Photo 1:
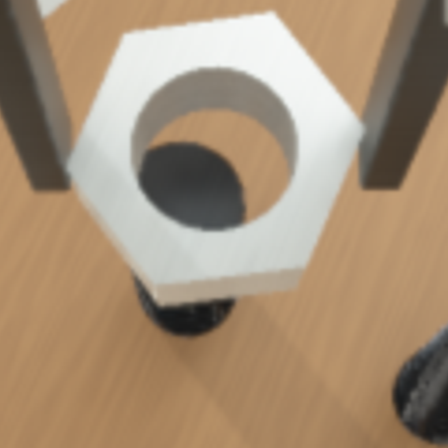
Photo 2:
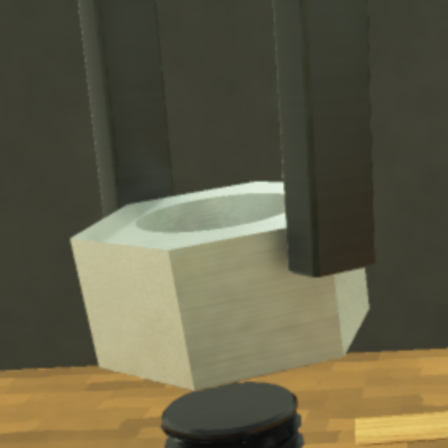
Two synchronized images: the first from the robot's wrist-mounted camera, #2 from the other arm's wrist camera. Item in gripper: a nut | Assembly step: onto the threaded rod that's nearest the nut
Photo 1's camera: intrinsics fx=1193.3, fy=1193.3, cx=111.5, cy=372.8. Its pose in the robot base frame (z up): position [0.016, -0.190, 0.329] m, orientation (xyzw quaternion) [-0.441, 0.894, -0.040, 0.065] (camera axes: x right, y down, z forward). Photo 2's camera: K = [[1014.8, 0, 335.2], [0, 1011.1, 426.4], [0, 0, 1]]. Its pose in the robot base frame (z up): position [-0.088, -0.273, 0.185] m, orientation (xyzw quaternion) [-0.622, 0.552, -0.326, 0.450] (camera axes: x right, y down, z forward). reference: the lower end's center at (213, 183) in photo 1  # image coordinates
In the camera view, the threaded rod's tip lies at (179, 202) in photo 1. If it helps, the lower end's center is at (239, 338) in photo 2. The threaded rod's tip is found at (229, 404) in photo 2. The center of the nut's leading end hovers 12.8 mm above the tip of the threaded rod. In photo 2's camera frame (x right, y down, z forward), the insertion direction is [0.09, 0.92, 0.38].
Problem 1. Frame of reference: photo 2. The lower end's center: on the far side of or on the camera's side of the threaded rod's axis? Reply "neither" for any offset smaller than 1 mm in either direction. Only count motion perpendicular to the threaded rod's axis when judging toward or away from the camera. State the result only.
Camera's side
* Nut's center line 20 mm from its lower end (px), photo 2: (218, 214)
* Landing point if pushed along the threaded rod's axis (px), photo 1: (213, 204)
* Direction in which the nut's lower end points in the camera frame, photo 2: [0.12, 0.91, 0.40]
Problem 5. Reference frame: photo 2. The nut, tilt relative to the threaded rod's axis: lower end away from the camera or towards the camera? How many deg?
Away, 1°
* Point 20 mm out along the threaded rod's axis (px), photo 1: (176, 169)
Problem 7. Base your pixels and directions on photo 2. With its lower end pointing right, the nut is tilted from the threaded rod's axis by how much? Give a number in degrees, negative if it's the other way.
2
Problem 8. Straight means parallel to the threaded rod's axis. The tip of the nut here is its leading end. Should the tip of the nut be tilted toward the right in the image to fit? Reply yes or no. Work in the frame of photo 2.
no
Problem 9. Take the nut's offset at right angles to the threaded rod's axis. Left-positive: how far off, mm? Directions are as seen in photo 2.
-3.1 mm
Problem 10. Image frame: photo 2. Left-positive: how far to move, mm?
3.1 mm
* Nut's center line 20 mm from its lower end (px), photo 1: (214, 149)
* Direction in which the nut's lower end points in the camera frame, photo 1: [0.08, 0.09, 0.99]
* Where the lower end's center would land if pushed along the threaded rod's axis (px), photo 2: (249, 412)
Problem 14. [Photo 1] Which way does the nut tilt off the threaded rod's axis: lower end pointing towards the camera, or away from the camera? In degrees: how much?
Away, 2°
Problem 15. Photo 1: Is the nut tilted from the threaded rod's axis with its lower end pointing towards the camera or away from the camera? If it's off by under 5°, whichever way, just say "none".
none
